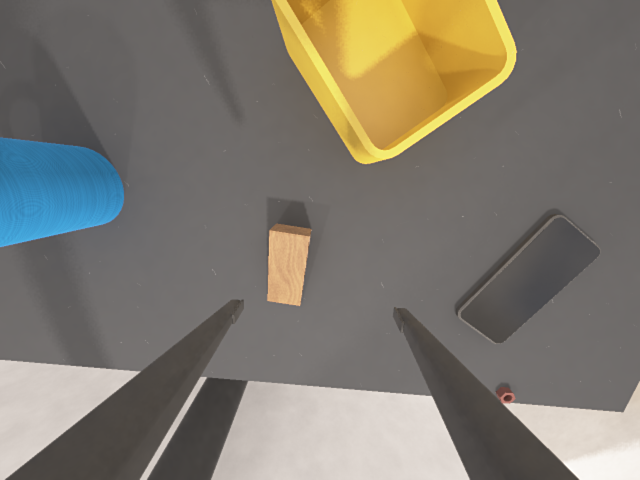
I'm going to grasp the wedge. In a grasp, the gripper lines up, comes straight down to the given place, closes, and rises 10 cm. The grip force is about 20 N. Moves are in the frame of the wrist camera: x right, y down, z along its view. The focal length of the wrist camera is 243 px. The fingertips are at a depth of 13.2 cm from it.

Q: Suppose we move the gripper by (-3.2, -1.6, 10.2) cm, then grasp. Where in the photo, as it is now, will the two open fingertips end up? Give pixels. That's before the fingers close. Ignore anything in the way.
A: (244, 259) and (328, 264)

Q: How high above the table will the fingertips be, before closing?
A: 2.8 cm

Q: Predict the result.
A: The fingers miss it, and close on air.
